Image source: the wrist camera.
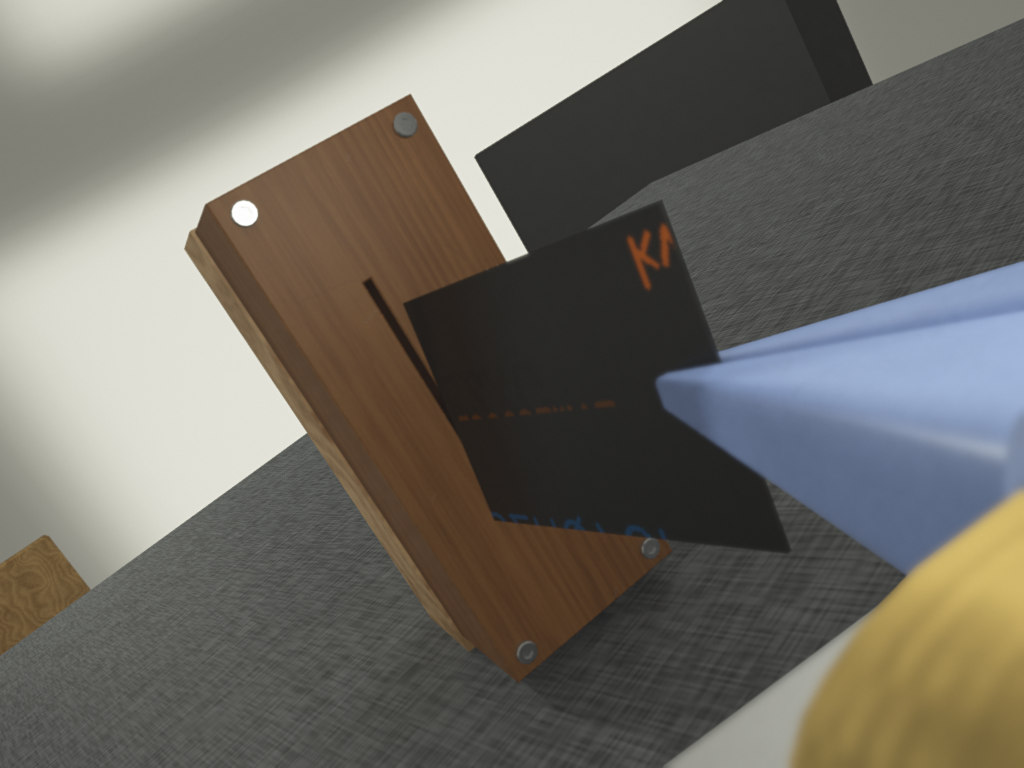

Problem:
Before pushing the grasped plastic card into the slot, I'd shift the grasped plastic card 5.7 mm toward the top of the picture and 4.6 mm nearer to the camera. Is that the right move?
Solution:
Not yet. Swing the grasped plastic card's rear end 6.5 degrees toward the bottom of the picture and 7.2 degrees nearer to the camera, pivoting on its leading end. Twist it 9.8 degrees anticlockwise, as seen from its rear end. Then make that move, and guide it straight in.
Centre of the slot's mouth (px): (432, 386)
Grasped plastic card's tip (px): (450, 413)
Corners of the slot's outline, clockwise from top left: (364, 284), (372, 279), (496, 481), (489, 486)
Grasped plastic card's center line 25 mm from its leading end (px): (506, 406)
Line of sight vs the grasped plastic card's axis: 27.1 degrees
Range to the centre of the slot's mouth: 19.3 cm
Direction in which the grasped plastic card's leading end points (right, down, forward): [-0.52, 0.08, 0.85]
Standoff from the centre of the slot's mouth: 1.2 mm
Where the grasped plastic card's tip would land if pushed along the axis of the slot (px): (448, 413)
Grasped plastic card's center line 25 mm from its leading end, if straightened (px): (491, 419)
